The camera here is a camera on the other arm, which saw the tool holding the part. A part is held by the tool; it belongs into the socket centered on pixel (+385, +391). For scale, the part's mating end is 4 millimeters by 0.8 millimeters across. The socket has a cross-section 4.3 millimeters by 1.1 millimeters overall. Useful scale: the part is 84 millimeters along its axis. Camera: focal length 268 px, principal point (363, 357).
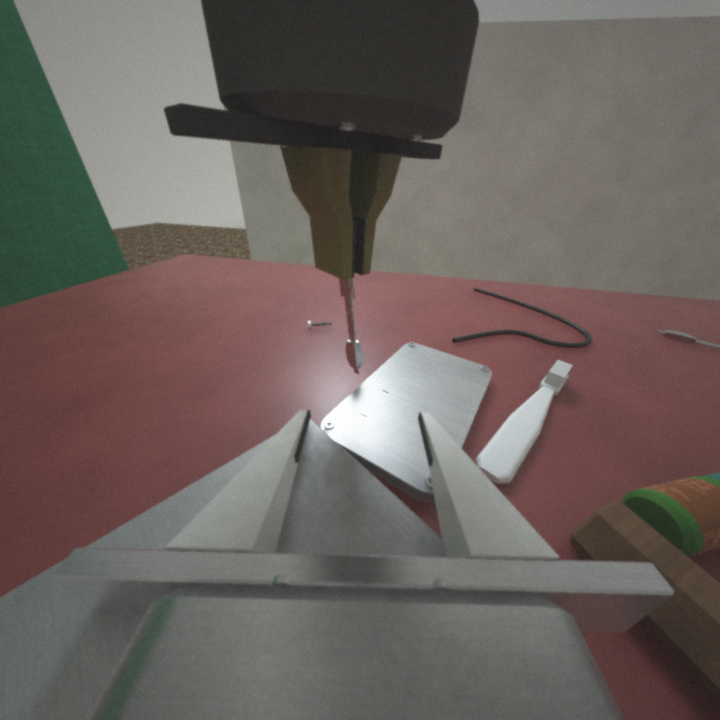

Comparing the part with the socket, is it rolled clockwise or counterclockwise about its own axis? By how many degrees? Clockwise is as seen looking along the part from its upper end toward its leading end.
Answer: Unclear from this view: somewhere between 37 degrees clockwise and 18 degrees counterclockwise. I'd look again from closer, or from another side.
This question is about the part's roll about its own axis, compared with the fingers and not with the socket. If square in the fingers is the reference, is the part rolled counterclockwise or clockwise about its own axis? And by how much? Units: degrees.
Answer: Unclear from this view: somewhere between 40 degrees clockwise and 14 degrees counterclockwise. I'd look again from closer, or from another side.
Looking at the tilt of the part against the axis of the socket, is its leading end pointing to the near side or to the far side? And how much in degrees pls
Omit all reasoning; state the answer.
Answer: far side, 6 degrees
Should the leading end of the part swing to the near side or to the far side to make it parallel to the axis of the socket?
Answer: near side
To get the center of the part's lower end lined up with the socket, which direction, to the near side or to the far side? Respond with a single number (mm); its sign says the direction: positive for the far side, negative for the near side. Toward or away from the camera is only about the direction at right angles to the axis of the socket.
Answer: -16
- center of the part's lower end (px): (356, 373)
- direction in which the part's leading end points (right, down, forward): [0.07, 0.78, 0.63]
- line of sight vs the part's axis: 48 degrees
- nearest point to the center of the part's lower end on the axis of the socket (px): (385, 391)
